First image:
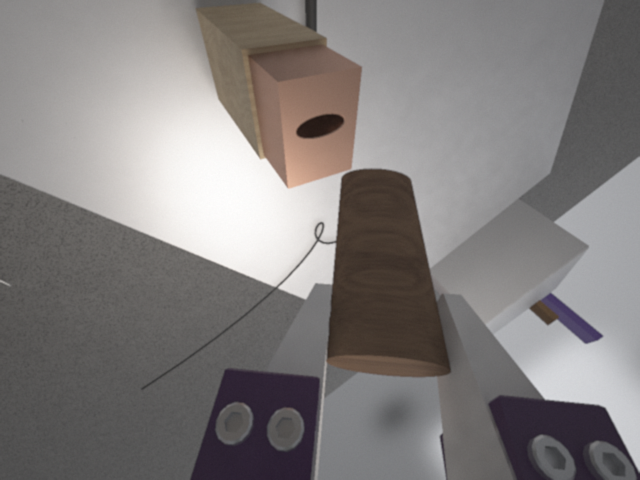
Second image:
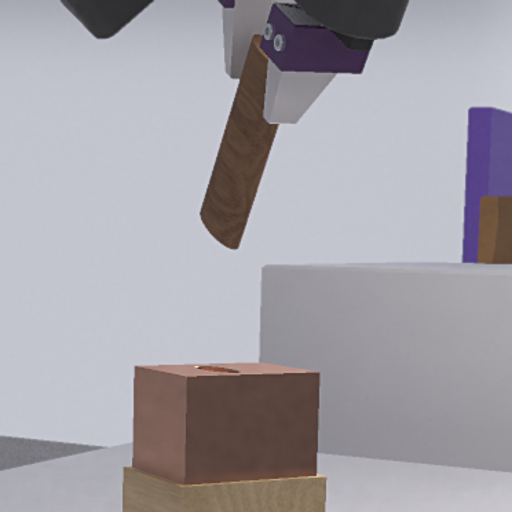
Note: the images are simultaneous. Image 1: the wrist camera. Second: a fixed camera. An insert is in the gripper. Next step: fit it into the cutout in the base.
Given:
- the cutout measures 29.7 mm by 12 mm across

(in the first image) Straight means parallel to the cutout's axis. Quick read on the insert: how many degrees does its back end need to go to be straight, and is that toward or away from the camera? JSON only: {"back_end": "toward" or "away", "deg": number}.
{"back_end": "away", "deg": 25.9}

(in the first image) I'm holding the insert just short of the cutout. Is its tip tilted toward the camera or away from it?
Away from the camera.

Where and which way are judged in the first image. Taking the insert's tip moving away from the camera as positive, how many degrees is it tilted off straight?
25.9°

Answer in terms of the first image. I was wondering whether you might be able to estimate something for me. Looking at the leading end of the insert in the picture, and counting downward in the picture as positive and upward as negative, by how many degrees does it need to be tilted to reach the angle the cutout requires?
+22.3°

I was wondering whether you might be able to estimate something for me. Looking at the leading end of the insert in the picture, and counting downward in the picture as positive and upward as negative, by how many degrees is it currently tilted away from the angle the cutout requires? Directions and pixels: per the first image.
-22.3°

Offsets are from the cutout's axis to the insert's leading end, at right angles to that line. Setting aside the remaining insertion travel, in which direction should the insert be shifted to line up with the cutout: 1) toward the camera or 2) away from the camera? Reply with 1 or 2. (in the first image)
2

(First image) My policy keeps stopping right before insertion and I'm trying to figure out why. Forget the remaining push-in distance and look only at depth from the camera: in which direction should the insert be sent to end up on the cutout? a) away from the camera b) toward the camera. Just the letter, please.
a

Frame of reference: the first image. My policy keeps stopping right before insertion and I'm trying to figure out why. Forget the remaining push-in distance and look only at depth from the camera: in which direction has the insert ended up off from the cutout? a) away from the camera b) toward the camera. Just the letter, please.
b
